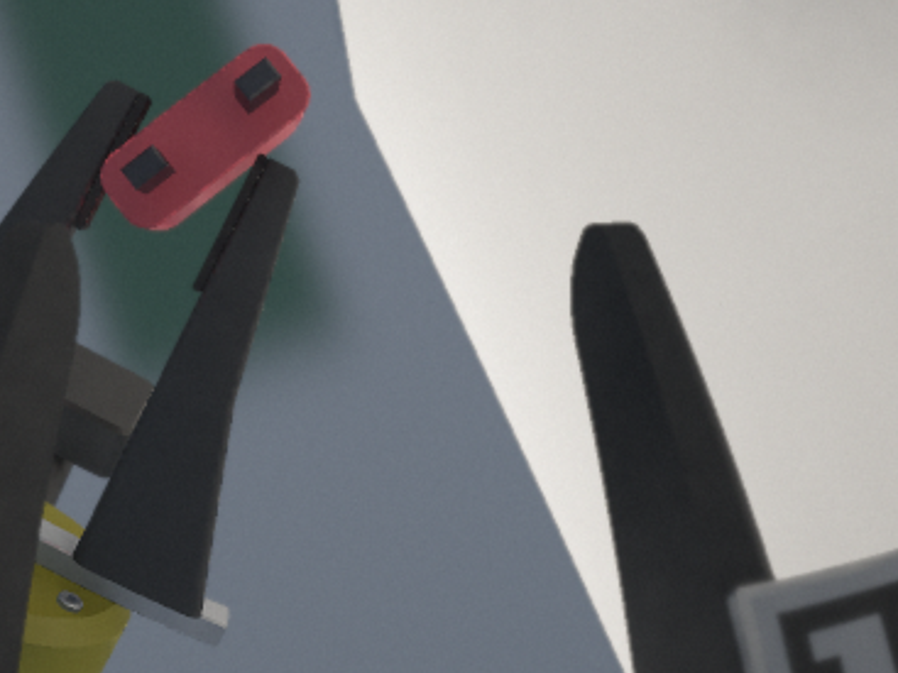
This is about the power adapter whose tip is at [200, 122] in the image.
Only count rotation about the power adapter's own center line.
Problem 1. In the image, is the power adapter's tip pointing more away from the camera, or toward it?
Toward
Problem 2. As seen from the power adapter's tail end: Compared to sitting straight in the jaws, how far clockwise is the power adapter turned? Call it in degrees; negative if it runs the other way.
-25
